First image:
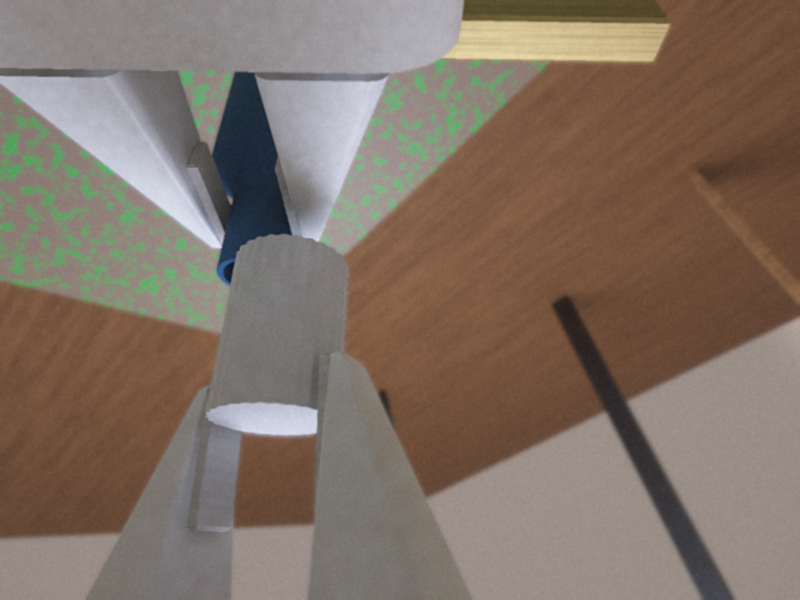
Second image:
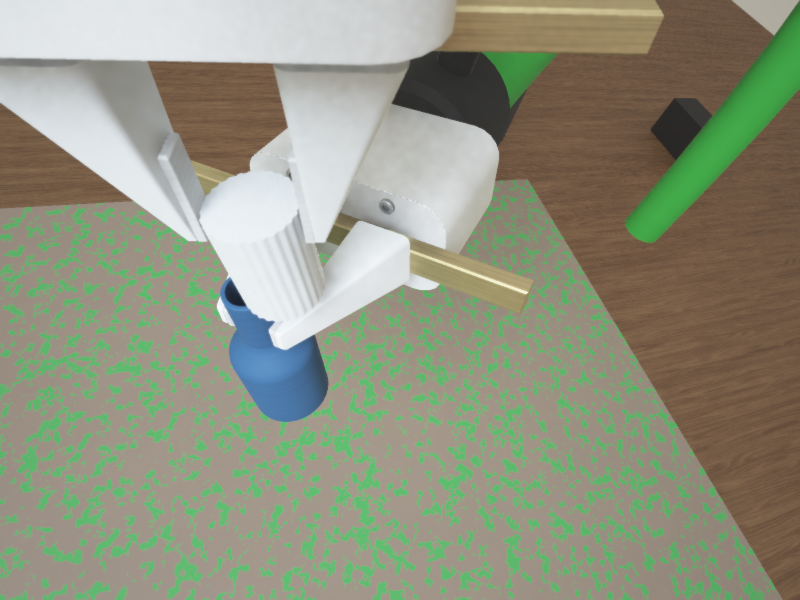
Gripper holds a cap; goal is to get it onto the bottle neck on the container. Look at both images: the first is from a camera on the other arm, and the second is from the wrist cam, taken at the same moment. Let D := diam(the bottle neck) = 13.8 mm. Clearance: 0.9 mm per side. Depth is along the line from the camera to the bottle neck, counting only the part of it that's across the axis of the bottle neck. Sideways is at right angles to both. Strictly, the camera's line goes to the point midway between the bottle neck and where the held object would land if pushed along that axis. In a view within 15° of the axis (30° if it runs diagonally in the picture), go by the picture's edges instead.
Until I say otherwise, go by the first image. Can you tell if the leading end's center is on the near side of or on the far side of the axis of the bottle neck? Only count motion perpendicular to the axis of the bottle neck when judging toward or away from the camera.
near side
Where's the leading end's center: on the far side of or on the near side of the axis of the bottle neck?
near side
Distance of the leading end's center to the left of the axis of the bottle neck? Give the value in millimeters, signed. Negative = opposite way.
-7.2
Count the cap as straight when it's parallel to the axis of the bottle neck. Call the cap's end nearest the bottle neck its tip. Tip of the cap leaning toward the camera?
Yes
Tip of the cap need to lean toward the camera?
No
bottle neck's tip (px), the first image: (252, 276)
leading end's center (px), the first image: (293, 266)
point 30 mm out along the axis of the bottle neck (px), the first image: (225, 427)
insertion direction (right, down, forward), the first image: [0.00, -0.86, 0.51]
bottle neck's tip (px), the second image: (246, 288)
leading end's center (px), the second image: (284, 286)
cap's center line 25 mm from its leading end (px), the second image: (256, 219)
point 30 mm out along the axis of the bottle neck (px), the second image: (206, 200)
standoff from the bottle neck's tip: 0.6 mm
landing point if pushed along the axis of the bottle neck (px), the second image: (285, 288)
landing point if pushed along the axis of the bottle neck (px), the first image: (293, 263)
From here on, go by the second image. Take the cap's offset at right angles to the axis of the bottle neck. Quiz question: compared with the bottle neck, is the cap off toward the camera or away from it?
Toward it
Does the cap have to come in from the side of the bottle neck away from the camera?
No
